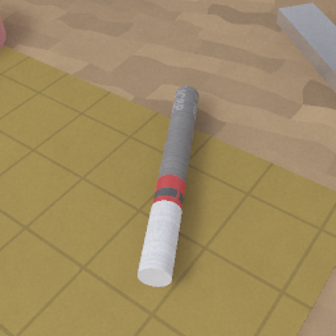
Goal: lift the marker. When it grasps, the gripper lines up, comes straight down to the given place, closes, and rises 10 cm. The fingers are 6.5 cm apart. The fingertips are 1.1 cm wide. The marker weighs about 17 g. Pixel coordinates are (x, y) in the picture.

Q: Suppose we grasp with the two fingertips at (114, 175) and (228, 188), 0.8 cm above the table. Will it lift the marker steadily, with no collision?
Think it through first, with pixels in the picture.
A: Way in: clear.
The fingers overlap it by 0.9 cm from their tips.
Width at the pads: 1.5 cm
Once gripped, the pads press on it head-on.
Weight: about 17 g
Center of mass: (173, 169), 0.9 cm horizontally from the middle of where it's gripped
The pads can hold that.
Answer: Yes.
